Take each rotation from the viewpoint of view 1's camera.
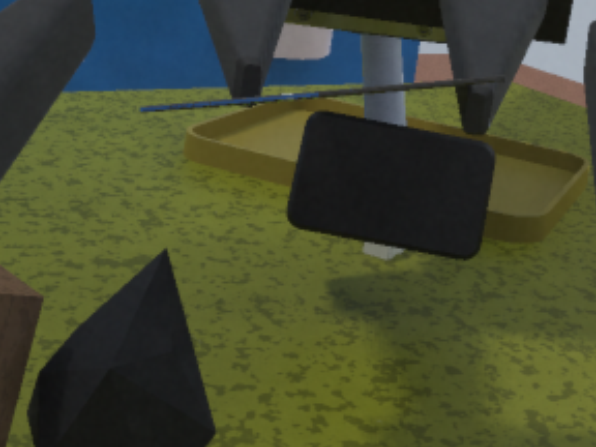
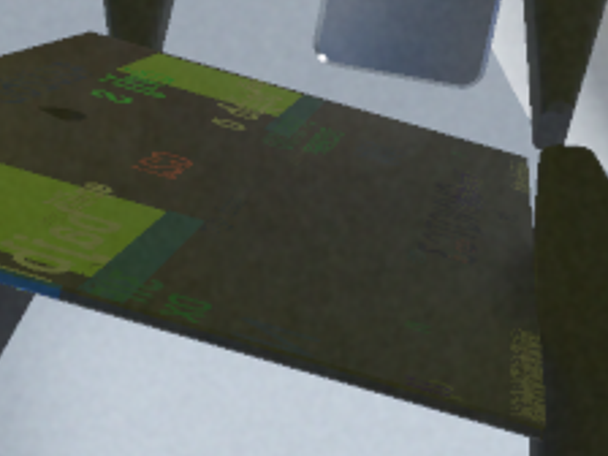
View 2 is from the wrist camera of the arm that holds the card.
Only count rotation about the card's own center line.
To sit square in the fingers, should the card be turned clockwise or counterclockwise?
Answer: clockwise
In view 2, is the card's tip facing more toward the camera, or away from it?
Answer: away
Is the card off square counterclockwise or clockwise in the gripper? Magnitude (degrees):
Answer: counterclockwise, 12°
